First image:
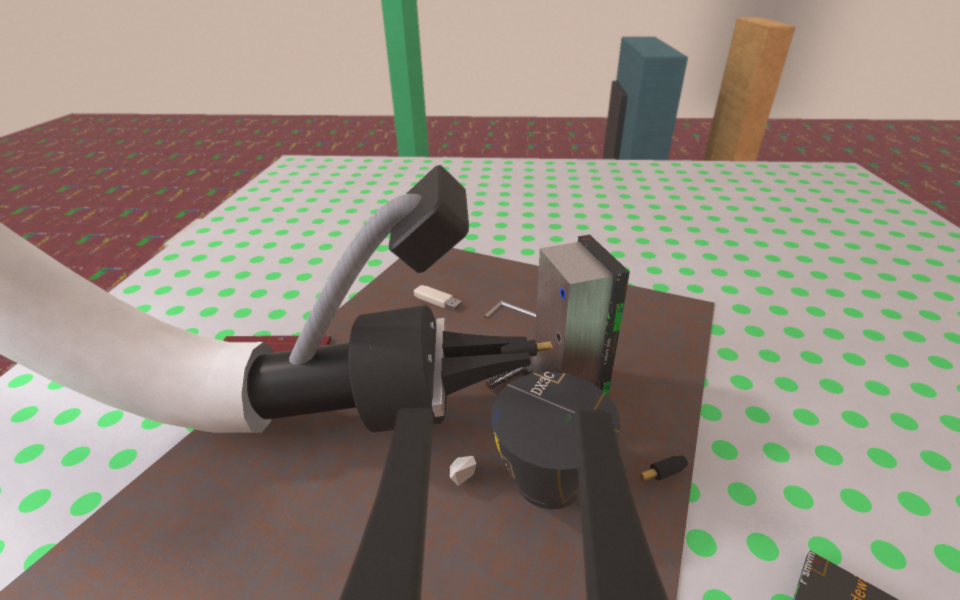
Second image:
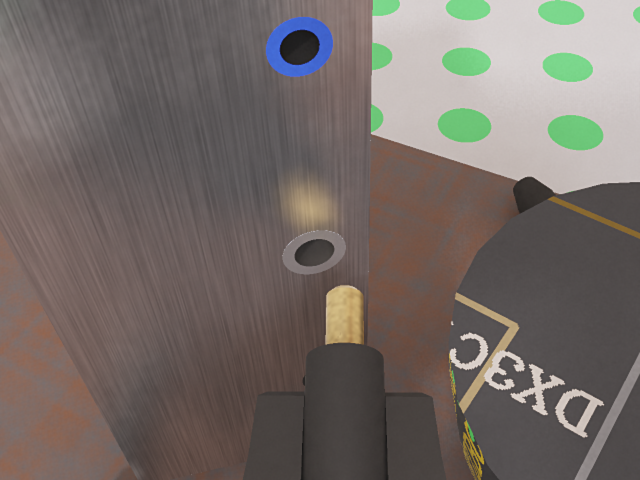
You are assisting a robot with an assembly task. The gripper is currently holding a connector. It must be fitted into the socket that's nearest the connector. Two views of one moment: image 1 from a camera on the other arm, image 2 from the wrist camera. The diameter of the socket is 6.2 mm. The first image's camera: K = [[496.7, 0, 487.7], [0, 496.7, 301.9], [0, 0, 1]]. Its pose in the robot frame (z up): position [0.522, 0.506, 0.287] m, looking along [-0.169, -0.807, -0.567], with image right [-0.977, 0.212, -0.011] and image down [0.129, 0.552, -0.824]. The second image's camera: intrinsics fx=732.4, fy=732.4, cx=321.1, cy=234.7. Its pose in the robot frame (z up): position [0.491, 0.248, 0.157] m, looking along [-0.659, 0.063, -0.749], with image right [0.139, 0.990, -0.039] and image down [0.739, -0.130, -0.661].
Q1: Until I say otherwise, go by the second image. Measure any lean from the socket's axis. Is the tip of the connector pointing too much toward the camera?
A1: Yes
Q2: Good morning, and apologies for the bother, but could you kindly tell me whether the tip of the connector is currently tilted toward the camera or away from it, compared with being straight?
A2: Toward
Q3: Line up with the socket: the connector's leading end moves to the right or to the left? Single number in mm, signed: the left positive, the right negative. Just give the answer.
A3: 3
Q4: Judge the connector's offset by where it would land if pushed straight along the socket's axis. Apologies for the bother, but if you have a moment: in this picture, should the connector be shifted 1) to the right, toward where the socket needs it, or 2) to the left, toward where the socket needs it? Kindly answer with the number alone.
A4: 2
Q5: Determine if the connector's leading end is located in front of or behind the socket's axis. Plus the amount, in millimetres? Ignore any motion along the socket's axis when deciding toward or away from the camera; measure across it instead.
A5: 3 mm behind
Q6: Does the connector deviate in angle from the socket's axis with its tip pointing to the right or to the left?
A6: Right
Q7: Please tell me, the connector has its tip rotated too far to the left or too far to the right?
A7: Too far to the right.
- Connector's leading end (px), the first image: [551, 345]
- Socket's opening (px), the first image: [558, 337]
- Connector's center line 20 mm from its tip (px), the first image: [522, 349]
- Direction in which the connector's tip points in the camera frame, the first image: [0.99, -0.14, -0.04]
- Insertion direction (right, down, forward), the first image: [0.95, -0.18, 0.24]
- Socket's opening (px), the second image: [314, 252]
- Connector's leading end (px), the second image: [344, 291]
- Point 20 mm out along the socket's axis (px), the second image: [347, 363]
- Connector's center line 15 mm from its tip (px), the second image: [344, 386]
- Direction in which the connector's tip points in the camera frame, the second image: [0.02, -0.83, 0.56]
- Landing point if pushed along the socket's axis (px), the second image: [334, 260]
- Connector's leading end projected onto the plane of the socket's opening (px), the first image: [560, 343]
